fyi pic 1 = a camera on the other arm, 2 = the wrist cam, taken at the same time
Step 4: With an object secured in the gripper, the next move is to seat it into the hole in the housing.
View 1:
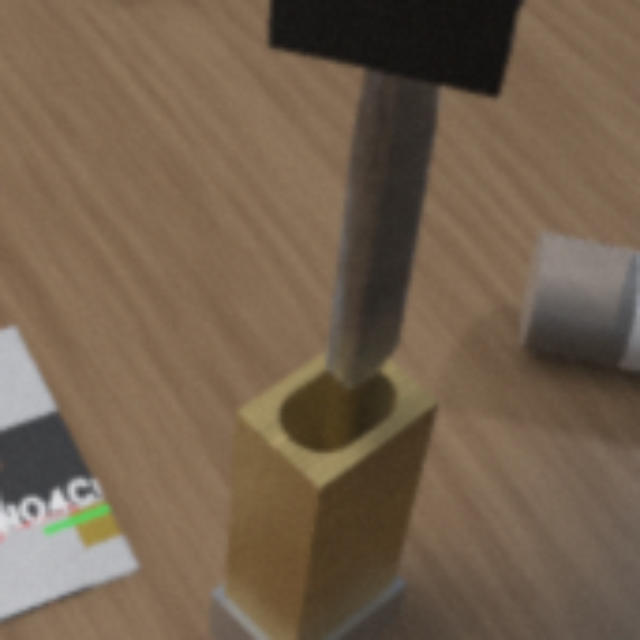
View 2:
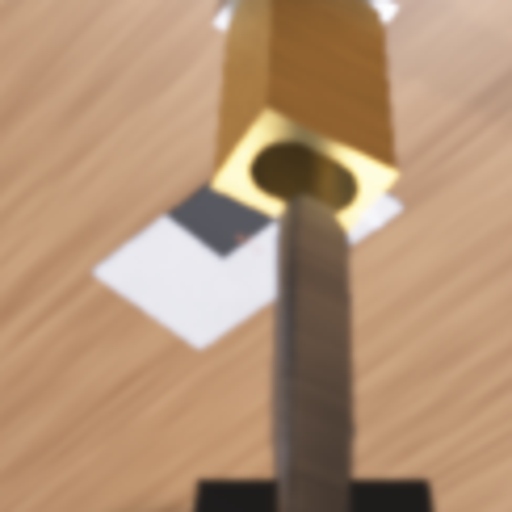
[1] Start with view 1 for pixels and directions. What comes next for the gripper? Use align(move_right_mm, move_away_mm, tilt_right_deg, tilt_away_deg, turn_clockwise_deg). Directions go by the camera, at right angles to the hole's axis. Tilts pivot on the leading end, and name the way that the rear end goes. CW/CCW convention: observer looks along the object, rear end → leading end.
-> align(-1.9, 1.4, 0, 0, 0)
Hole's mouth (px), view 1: (338, 406)
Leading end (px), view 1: (359, 372)
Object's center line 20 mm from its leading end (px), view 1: (377, 255)
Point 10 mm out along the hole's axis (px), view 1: (346, 354)
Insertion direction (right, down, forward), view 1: [0.03, 0.54, 0.84]
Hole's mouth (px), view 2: (304, 179)
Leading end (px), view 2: (313, 207)
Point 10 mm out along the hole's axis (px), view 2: (304, 225)
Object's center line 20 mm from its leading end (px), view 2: (313, 312)
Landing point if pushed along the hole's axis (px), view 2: (312, 168)
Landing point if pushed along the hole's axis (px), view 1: (352, 417)

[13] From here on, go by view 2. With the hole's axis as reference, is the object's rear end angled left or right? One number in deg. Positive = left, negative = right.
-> 0

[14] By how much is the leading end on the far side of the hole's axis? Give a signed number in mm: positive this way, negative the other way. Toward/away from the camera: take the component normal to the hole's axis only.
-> -2

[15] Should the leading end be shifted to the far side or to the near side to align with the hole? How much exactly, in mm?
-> 2 mm to the far side
